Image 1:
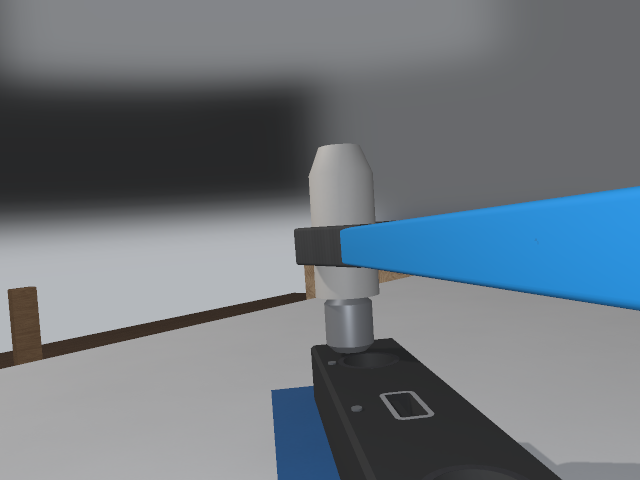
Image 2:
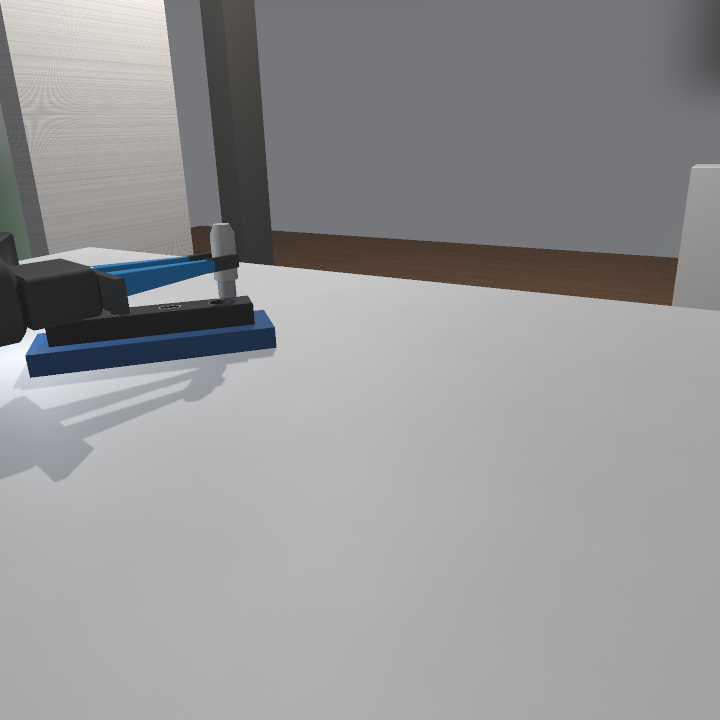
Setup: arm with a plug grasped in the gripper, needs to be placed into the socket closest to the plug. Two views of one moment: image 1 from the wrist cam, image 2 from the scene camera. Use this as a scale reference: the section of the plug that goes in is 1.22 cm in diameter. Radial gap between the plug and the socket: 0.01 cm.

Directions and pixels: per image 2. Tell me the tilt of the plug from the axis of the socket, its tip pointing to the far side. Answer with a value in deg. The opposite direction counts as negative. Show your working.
If it were straight, the plug would be seen about 76° from end-on
It's seen about 75° from end-on
Its top leans 76 - 75 = 1° to the near side, so its tip points to the far side
=> 1

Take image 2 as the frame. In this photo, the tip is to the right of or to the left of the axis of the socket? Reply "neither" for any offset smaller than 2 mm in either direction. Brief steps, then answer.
Tip at [228, 298], socket at [218, 302]
Gap along the axis ≈ 1.4 mm
Pushed straight in, it lands at [228, 300]
Its miss has a component of 9.6 px right
Scale that way ≈ 1.46 px/mm
Offset = 9.6 / 1.46 = 6.6 mm
=> right

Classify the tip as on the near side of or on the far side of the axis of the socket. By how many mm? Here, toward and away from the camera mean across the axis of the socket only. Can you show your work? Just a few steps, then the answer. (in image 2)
Image 2: tip at [228, 298], socket at [218, 302]
Image 1: tip at [350, 349], socket at [368, 360]
Let g be the gap along the axis, d the offset away from image 2's camera, and s the offset to the right in image 2
s ≈ 6.6 mm
In image 2 it looks 2.3 mm out along the axis: 0.97 g + 0.24 d = 2.3
In image 1 it looks -4.4 mm across the axis (right is positive): -0.99 d - 0.11 s = -4.4
Solving: g = 1.5 mm, d = 3.7 mm
=> far side, 3.7 mm

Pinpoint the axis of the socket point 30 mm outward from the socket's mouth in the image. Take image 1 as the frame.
[360, 237]

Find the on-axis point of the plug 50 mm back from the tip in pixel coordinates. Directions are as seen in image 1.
[339, 153]

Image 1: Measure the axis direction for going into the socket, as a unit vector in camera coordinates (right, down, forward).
[0.07, 1.00, 0.03]

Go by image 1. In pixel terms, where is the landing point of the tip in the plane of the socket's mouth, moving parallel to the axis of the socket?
[351, 354]
